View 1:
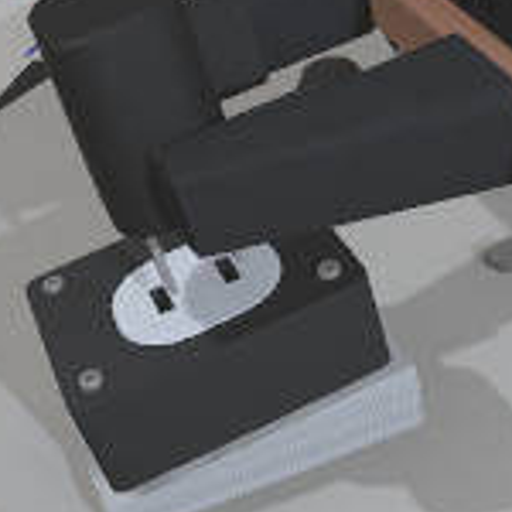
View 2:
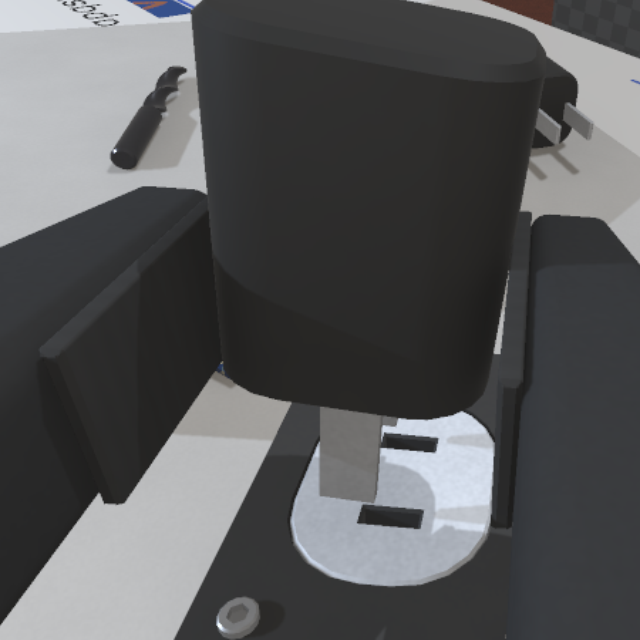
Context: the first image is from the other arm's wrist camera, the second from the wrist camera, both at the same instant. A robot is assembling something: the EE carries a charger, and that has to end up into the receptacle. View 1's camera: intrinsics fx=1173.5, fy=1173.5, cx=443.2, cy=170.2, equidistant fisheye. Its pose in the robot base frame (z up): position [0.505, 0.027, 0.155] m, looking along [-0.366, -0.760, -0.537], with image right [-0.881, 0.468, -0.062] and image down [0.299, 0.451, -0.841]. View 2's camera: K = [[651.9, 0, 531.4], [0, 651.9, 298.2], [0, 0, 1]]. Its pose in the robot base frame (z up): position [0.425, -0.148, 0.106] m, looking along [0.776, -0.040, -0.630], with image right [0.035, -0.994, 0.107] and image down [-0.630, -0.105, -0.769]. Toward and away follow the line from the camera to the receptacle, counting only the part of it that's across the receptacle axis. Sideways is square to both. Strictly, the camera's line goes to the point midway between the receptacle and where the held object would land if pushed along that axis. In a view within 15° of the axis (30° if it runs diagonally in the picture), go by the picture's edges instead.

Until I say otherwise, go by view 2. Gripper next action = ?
Tilt the charger's back end 4° left, pivoting on its leading end. Move the charger 5 mm right and 1 mm away from the camera. Then slide it straight in.
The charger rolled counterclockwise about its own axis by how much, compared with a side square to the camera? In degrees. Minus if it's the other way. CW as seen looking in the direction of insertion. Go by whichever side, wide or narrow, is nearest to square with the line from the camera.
-11
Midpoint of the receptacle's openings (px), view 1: (194, 284)
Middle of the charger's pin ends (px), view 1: (204, 270)
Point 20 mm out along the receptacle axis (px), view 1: (159, 194)
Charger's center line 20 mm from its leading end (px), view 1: (165, 172)
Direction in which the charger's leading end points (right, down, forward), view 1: [0.20, 0.83, 0.53]
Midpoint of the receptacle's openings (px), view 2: (400, 477)
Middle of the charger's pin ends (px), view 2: (361, 456)
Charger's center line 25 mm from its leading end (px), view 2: (371, 287)
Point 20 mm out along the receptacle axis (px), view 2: (401, 357)
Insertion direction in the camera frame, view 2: [-0.11, 0.84, 0.53]
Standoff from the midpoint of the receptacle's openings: 5 mm
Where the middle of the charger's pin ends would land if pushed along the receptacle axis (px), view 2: (362, 486)
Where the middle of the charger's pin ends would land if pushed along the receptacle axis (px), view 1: (213, 293)
